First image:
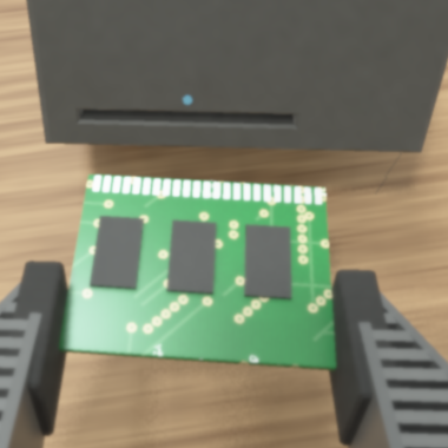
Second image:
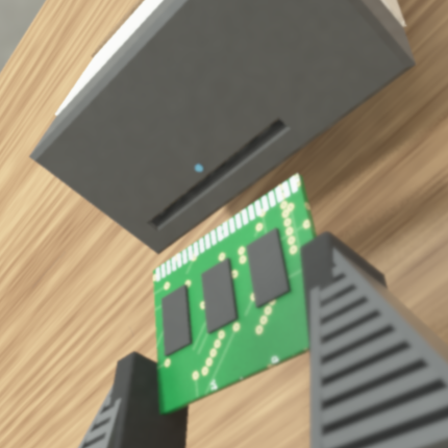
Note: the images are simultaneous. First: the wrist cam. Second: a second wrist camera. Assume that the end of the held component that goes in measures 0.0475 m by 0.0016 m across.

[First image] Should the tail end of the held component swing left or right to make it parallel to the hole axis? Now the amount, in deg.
2.9° right
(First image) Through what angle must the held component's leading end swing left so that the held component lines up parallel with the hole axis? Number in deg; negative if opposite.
2.9
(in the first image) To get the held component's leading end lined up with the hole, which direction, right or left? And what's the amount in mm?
4 mm left
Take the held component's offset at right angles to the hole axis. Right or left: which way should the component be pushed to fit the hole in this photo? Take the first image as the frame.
It should be pushed to the left.
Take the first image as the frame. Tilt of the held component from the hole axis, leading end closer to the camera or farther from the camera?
Closer
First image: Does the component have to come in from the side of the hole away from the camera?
Yes
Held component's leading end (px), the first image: (205, 182)
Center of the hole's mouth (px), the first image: (187, 118)
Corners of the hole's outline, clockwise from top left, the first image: (78, 110), (296, 115), (295, 126), (79, 121)
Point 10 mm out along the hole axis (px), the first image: (186, 143)
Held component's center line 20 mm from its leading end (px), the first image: (200, 273)
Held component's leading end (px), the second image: (220, 227)
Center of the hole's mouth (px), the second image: (212, 179)
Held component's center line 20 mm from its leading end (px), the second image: (230, 305)
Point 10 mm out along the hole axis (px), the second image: (207, 202)
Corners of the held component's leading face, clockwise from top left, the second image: (153, 269), (295, 173), (300, 176), (158, 270)
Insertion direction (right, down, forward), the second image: [0.12, -0.63, 0.77]
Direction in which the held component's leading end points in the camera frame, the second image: [-0.11, -0.82, 0.57]
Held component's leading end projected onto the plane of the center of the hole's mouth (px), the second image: (229, 175)
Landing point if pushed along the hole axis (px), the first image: (205, 126)
